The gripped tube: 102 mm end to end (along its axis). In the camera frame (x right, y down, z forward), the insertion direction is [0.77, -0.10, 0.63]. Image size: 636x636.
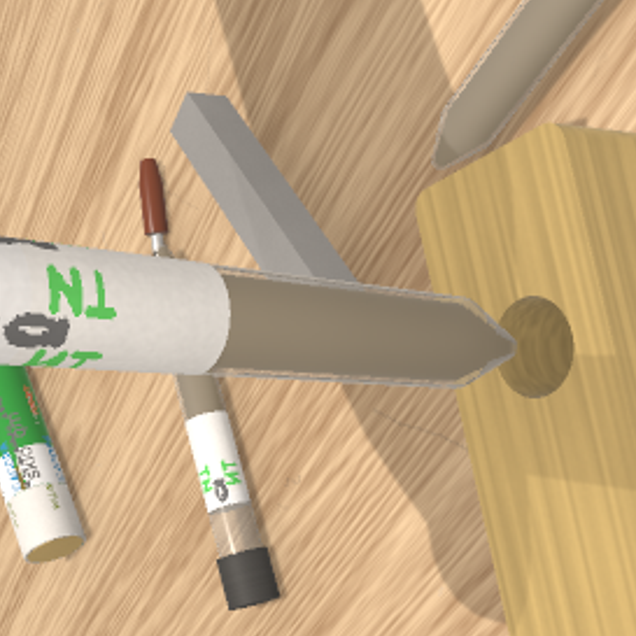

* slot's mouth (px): (532, 347)
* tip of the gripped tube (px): (508, 347)
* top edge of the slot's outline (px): (530, 296)
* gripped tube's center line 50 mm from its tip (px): (201, 319)
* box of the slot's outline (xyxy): [494, 296, 573, 398]
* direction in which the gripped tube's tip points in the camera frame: [0.75, 0.00, 0.66]
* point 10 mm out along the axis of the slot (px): (480, 350)
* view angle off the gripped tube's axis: 40°
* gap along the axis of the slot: 1 mm
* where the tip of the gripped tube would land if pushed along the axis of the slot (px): (514, 347)
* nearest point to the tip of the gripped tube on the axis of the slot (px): (526, 347)

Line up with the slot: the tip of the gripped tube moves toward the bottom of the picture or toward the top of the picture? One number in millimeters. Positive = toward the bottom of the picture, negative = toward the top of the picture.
0

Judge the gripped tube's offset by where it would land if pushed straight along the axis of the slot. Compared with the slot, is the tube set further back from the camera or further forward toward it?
Further back

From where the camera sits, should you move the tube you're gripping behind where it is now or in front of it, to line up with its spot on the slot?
In front

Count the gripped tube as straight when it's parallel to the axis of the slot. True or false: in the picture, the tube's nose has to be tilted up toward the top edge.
True

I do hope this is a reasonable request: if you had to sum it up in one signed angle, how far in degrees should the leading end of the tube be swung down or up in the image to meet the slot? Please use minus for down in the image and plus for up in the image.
+6°

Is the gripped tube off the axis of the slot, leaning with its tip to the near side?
no
